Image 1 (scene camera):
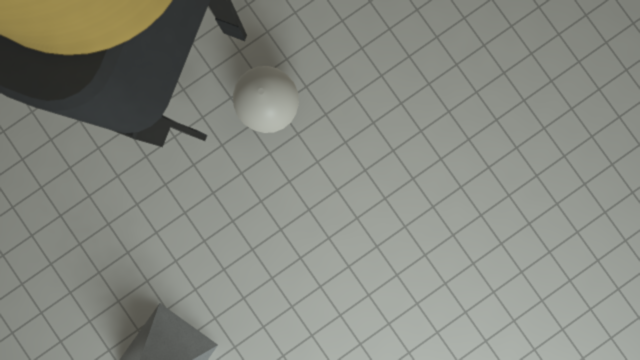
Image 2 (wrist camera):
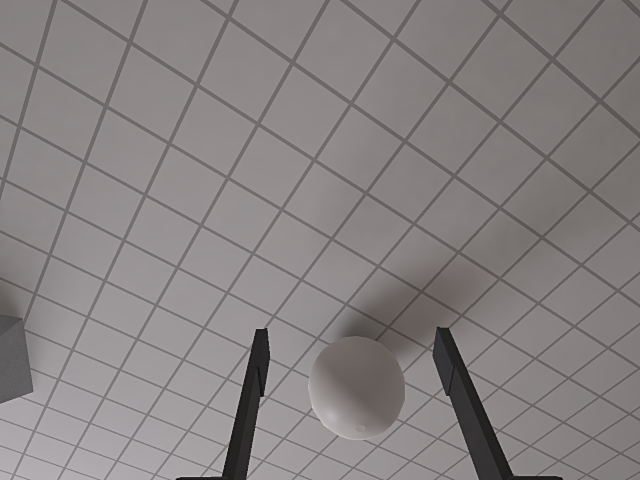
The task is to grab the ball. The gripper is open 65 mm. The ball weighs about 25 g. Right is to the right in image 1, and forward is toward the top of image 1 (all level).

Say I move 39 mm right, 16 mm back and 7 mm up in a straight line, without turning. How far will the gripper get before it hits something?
All the way
